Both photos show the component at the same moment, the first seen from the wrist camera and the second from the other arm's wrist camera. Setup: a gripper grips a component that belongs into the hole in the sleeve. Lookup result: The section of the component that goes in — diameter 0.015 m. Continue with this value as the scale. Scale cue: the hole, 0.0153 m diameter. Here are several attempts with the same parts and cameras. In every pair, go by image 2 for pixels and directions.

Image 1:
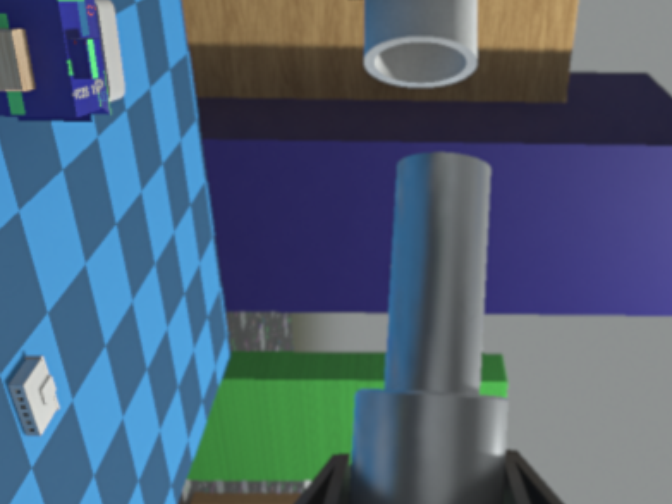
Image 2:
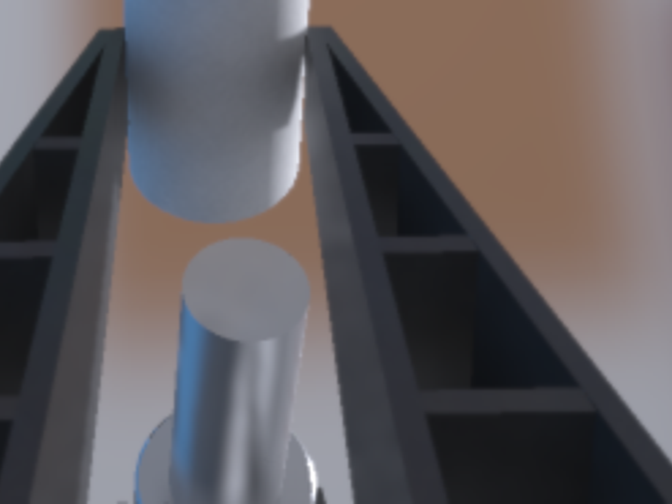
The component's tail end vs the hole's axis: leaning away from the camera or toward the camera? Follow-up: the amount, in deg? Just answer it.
Toward, 1 degree

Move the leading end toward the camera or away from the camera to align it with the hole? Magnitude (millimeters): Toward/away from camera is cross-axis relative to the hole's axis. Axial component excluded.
Away, 2.1 mm

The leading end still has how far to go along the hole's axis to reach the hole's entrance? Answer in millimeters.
18.5 mm

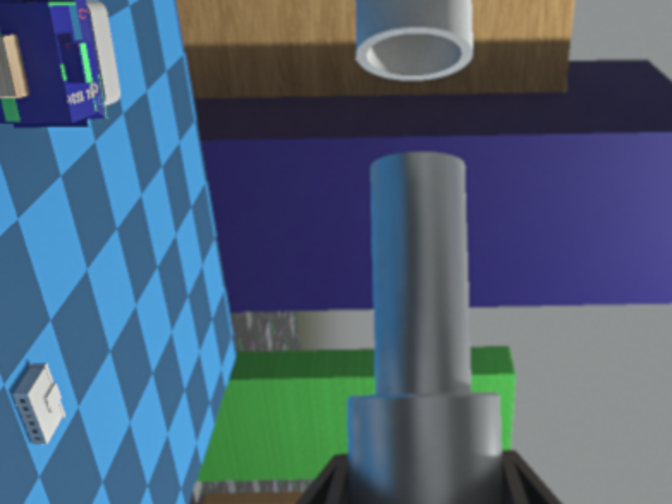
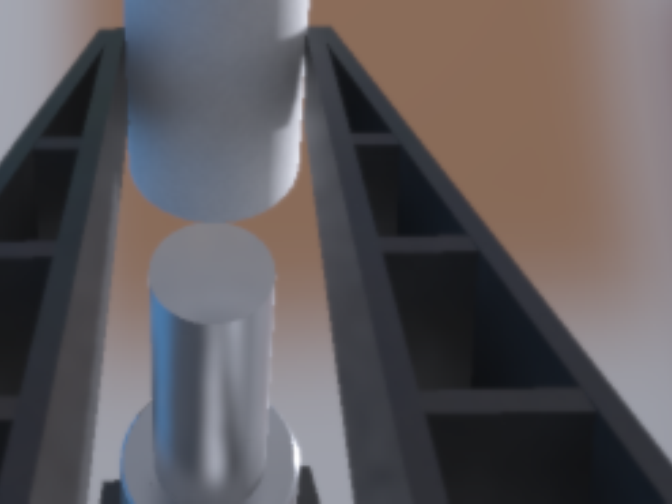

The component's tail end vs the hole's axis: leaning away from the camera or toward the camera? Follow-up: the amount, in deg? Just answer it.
0 degrees

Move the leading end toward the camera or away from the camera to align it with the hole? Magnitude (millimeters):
0.0 mm

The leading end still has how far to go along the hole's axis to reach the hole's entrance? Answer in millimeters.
18.2 mm

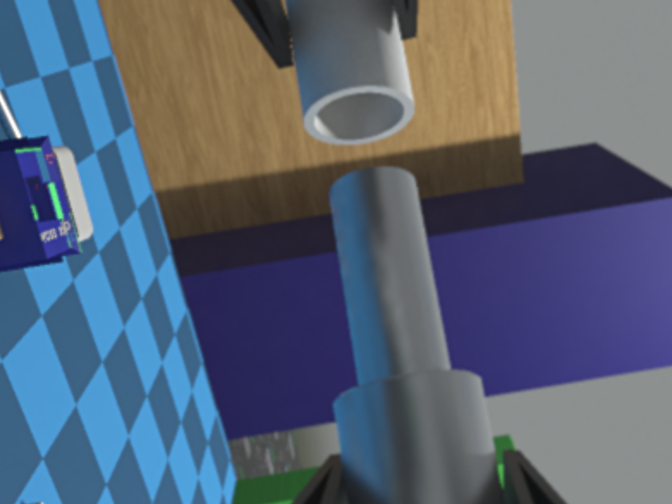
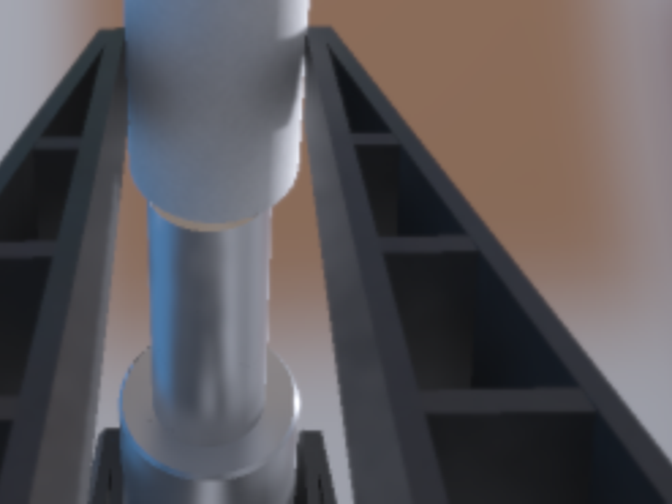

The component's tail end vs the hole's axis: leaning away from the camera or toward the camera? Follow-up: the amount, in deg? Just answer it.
Toward, 4 degrees

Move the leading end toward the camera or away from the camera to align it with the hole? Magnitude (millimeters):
Toward, 5.9 mm

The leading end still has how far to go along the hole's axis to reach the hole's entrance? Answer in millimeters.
10.4 mm
